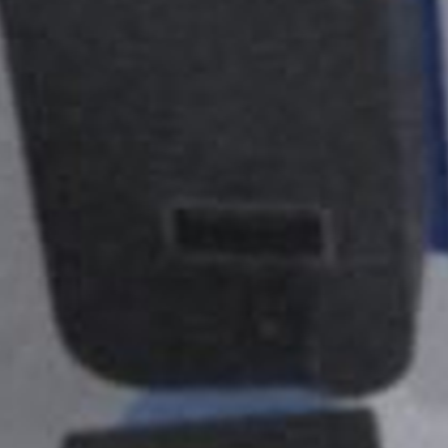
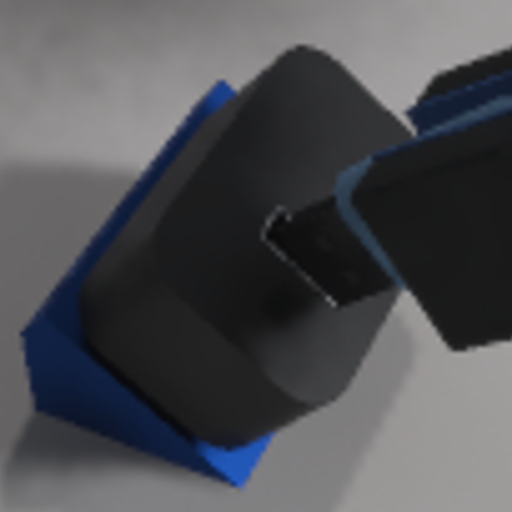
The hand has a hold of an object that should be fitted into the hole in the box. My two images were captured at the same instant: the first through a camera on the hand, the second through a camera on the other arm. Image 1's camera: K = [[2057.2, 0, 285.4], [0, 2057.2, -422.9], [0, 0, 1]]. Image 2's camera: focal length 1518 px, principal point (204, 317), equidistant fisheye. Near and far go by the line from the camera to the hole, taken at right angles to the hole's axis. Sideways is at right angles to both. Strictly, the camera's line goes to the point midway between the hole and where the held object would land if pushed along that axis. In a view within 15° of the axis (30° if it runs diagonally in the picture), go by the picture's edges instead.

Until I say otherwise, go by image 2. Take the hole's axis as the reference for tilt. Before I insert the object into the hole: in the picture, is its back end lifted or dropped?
Dropped
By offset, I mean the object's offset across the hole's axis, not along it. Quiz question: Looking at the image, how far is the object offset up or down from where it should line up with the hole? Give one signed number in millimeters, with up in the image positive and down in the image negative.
-0.9 mm
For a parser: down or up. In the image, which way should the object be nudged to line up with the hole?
up
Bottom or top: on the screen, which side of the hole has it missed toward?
bottom
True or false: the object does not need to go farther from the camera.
False
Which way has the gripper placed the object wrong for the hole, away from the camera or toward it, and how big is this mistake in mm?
Toward the camera, 3.0 mm.
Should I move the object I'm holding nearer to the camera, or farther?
I should move it farther.
